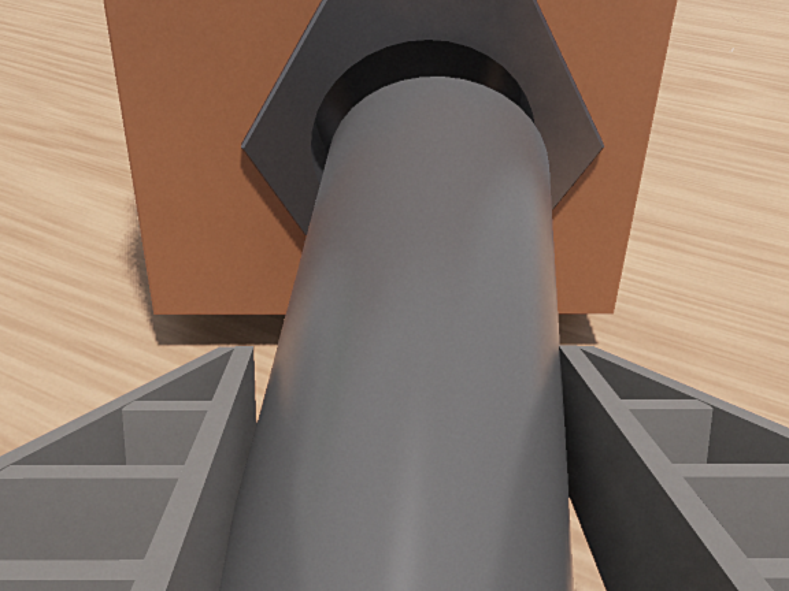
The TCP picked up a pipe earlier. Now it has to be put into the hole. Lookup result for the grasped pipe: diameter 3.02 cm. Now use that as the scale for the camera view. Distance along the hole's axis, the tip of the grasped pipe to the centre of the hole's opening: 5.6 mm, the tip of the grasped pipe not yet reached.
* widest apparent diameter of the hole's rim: 225 px
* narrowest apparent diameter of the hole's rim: 200 px
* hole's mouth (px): (423, 148)
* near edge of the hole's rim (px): (406, 41)
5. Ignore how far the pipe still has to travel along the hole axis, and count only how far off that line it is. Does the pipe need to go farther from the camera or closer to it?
Closer to the camera, by 1 mm.
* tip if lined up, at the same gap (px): (425, 167)
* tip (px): (436, 174)
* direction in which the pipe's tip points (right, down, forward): [0.13, -0.66, 0.74]
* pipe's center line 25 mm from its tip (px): (424, 299)
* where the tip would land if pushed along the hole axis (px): (433, 155)
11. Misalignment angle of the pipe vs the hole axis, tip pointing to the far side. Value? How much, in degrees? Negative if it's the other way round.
-6
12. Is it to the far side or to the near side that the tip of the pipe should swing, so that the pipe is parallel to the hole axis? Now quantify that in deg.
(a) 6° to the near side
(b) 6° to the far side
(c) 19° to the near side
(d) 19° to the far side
b
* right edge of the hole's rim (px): (535, 130)
